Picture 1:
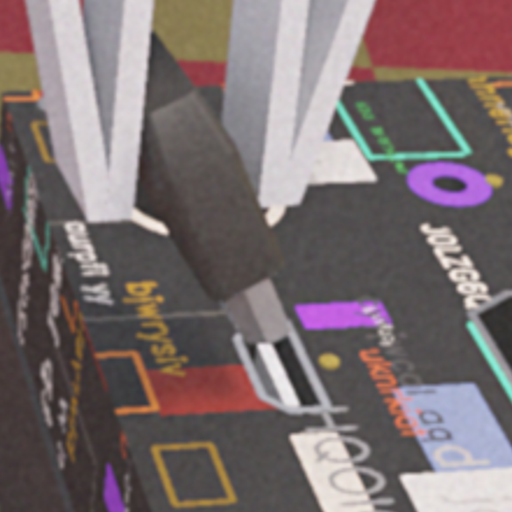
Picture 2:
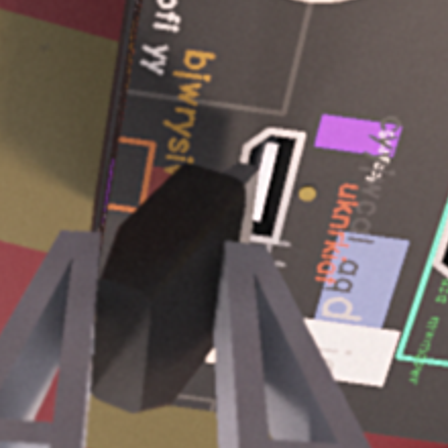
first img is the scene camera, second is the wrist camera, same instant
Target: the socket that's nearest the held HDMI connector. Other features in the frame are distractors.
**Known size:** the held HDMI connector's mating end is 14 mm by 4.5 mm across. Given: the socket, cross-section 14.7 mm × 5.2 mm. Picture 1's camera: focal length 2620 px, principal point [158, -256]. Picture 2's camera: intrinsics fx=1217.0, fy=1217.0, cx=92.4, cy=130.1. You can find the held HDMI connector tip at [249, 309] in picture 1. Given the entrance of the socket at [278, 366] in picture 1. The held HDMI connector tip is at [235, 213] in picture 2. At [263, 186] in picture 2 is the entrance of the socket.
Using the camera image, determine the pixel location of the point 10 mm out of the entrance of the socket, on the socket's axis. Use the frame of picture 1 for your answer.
[288, 281]
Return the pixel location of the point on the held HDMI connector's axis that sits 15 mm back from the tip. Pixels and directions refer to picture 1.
[199, 192]
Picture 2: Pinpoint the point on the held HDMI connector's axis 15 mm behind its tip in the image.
[182, 275]
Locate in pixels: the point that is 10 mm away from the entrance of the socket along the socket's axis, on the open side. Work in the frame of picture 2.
[268, 233]
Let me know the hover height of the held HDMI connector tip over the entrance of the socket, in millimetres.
7
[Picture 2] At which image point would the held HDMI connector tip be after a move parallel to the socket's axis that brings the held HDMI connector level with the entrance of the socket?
[233, 181]
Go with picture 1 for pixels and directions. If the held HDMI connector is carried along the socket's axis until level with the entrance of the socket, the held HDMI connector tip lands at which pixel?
[243, 368]
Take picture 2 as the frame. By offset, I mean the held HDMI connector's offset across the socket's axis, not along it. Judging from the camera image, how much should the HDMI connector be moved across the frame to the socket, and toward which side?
4 mm toward the right
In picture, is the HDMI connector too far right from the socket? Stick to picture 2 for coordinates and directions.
No
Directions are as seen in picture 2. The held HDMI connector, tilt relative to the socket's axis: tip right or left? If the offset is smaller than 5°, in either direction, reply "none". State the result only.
Right
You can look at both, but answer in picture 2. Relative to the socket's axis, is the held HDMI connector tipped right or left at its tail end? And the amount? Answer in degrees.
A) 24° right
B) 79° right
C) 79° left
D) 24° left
D
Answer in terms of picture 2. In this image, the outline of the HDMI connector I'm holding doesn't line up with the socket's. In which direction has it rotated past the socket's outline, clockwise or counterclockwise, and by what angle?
Counterclockwise, 5°.
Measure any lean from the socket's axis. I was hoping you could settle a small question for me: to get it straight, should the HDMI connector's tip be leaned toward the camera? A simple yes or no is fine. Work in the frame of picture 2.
Yes
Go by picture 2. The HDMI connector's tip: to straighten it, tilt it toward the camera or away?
Toward, by 8°.
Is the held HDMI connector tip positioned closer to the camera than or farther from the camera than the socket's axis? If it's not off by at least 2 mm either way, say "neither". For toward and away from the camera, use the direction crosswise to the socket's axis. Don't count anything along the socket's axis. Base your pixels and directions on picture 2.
neither
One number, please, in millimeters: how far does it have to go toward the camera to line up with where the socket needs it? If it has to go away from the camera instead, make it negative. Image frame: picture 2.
-1 mm
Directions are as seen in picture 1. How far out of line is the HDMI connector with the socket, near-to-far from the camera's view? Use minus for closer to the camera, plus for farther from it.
-1 mm
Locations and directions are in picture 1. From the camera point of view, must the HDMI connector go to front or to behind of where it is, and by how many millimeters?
To behind, 1 mm
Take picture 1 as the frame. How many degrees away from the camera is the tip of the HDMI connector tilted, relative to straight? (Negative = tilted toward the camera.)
8°
